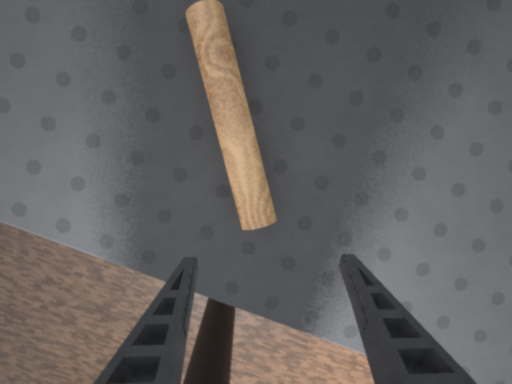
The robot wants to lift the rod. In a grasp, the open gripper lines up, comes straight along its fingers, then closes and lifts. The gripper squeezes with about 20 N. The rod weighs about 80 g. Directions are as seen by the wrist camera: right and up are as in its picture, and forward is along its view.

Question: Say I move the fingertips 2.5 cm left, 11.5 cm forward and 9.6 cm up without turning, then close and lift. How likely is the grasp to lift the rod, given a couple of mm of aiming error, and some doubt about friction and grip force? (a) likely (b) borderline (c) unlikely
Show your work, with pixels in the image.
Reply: Open fingertips: (194, 117) and (271, 117)
Their height above the table: 0.9 cm
Way in: clear.
The fingers overlap it by 2.8 cm from their tips.
Width at the pads: 3.4 cm
Once gripped, the pads press on it about 15° from head-on.
Weight: about 80 g
Center of mass: (232, 121)
The pads can hold that.
Answer: a

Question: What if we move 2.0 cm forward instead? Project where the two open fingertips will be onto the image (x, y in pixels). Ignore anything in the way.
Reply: (205, 253) and (329, 251)

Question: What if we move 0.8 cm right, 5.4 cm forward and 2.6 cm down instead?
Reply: (227, 283) and (328, 280)

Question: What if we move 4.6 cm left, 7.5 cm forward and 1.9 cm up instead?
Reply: (154, 211) and (246, 210)

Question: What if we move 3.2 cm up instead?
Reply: (197, 193) and (339, 192)

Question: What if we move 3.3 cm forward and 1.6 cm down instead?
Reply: (209, 276) and (323, 274)

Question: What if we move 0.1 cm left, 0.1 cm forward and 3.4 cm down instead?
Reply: (196, 335) and (337, 331)
